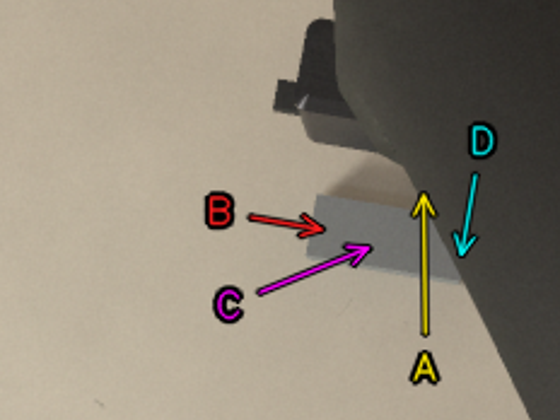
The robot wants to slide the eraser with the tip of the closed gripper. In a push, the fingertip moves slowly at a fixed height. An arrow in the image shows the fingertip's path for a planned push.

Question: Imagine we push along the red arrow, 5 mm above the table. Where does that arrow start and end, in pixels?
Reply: From [250, 217] to [320, 229]

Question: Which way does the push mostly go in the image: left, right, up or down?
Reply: right

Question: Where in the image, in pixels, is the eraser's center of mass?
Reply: [388, 239]

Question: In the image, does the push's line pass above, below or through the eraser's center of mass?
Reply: Through it

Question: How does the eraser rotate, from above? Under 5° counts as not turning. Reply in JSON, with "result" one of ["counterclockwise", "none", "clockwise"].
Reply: {"result": "none"}
